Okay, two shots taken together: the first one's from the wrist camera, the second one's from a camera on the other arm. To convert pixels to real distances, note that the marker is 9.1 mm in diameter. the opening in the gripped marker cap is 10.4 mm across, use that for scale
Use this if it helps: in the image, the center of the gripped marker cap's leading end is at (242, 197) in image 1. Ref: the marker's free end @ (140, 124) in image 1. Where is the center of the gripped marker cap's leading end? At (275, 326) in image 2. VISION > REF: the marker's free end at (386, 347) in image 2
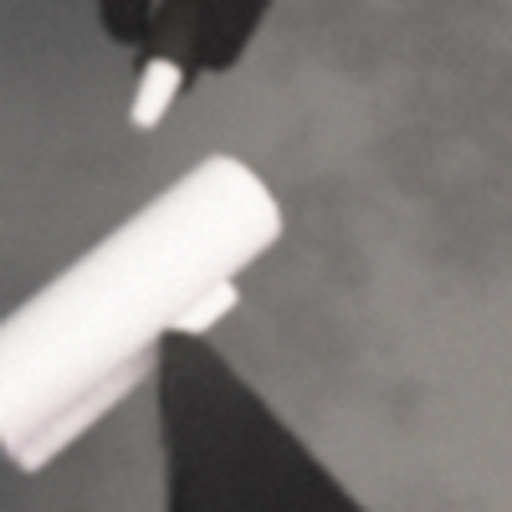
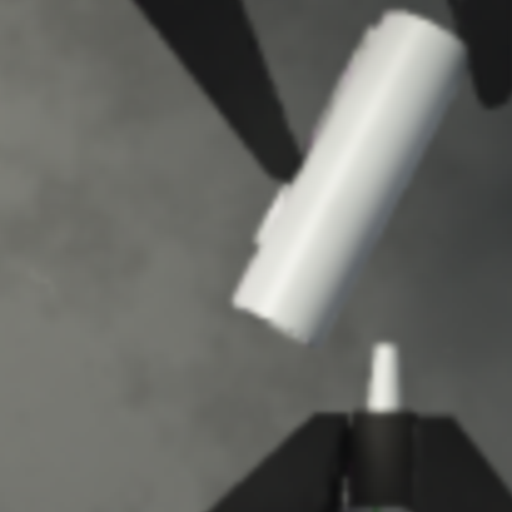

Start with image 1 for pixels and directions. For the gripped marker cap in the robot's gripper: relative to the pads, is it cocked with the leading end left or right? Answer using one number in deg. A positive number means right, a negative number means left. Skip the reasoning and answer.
47.6
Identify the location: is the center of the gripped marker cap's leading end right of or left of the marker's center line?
right
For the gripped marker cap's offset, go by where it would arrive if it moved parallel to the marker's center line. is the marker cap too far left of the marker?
no
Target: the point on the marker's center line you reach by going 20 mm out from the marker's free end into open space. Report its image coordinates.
(78, 258)
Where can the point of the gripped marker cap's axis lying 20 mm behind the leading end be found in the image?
(123, 294)
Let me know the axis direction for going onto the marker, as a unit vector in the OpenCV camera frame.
[0.37, -0.86, 0.35]
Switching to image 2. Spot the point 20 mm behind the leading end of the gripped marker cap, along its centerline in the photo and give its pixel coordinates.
(346, 191)
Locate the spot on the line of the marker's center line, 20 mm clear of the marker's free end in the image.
(391, 191)
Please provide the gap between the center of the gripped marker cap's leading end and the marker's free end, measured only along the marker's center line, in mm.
2.9
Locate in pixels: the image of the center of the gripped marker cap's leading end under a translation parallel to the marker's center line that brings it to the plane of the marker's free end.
(274, 348)
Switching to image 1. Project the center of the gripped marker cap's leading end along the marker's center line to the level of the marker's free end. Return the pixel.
(249, 179)
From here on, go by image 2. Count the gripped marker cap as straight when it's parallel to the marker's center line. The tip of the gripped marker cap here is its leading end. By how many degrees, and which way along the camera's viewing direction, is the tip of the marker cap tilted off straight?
4.3° away from the camera
